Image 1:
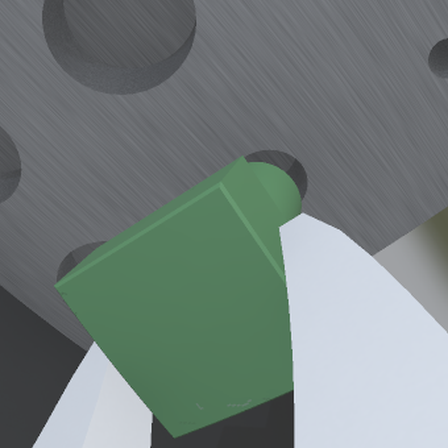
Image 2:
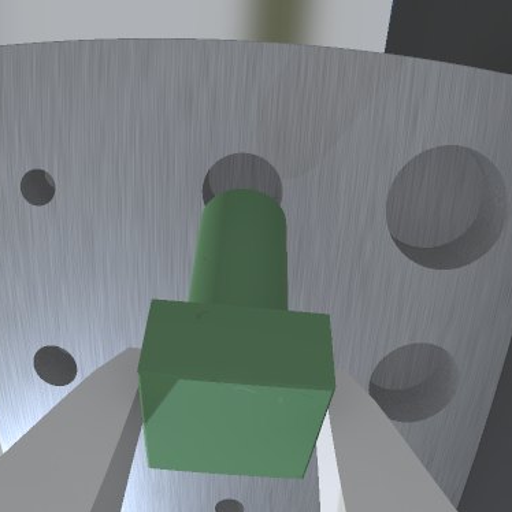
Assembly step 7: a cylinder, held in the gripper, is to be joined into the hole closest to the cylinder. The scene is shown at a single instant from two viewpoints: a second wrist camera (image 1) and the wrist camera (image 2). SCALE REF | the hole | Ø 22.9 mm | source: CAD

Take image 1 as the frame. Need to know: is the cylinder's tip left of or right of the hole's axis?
left
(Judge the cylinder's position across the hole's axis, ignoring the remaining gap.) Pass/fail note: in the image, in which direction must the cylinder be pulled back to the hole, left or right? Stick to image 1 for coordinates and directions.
Right
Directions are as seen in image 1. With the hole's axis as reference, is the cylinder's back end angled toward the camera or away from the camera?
toward
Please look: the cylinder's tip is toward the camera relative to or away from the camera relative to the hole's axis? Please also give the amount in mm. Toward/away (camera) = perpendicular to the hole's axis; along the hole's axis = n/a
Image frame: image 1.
3.4 mm toward
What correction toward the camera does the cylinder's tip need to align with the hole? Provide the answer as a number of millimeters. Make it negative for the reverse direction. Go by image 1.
-3.4
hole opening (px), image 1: x=267, y=185
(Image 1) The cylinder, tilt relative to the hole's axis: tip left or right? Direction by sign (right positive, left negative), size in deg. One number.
10
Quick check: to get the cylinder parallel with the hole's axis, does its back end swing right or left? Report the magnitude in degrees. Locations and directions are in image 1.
10° right
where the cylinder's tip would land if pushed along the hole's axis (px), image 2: x=245, y=207
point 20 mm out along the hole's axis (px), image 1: x=274, y=227
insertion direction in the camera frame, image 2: [-0.03, -0.46, 0.89]
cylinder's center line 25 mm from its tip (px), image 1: x=241, y=236
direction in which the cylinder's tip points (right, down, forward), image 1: [0.17, -0.20, 0.97]
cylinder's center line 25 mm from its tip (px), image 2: x=239, y=284
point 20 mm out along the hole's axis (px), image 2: x=239, y=210
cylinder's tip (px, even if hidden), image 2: x=243, y=219
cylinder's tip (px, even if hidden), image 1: x=258, y=202
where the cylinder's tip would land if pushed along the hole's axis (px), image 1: x=255, y=177
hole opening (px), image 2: x=242, y=192
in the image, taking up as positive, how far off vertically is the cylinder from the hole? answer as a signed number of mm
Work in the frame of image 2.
-4.5 mm
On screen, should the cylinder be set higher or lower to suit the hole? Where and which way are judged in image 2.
higher
